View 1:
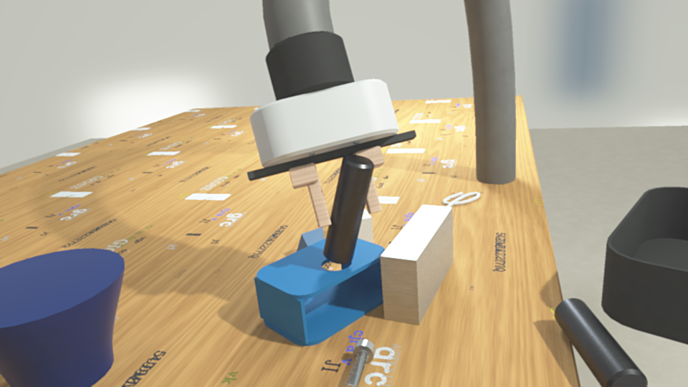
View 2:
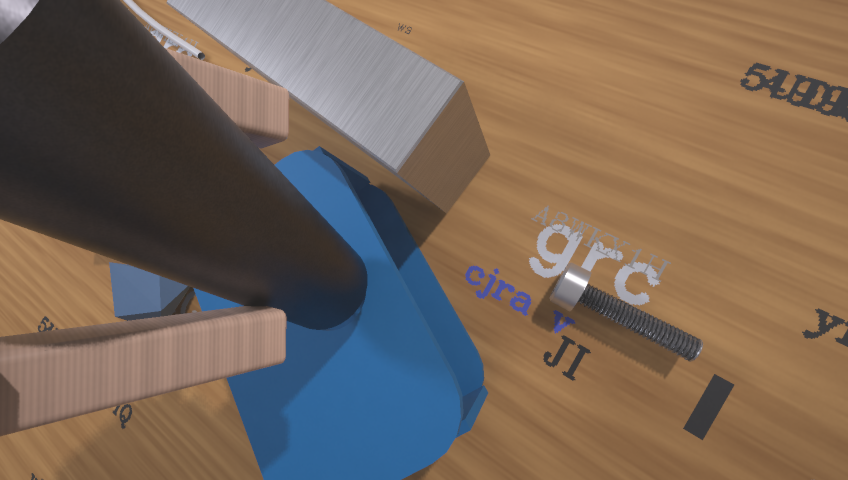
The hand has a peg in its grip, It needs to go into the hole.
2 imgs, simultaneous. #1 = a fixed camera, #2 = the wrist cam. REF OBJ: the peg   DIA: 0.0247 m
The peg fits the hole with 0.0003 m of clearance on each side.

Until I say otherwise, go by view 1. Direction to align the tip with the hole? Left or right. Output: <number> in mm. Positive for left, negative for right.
1.3
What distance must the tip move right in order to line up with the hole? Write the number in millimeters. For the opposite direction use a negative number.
-1.3
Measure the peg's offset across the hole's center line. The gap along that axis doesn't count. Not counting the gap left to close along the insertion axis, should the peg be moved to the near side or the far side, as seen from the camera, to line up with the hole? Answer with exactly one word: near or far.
far
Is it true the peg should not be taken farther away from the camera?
No
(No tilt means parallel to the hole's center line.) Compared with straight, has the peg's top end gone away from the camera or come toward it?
Toward
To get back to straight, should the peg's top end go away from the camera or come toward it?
Away
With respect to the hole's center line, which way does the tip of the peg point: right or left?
Left
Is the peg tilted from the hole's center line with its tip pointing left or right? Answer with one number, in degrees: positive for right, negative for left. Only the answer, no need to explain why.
-16
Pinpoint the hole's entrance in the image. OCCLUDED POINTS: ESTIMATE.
(336, 263)
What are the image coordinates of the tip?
(337, 257)
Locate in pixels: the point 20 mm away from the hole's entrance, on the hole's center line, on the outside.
(334, 241)
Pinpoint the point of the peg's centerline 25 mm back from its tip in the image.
(343, 230)
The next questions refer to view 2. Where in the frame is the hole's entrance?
(328, 288)
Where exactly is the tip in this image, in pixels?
(327, 286)
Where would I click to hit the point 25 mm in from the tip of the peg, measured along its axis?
(282, 256)
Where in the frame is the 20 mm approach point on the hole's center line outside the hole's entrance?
(286, 288)
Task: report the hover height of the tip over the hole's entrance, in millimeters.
7.3
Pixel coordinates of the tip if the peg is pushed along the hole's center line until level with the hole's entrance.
(340, 286)
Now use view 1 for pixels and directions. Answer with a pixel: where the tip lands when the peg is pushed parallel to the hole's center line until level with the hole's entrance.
(338, 265)
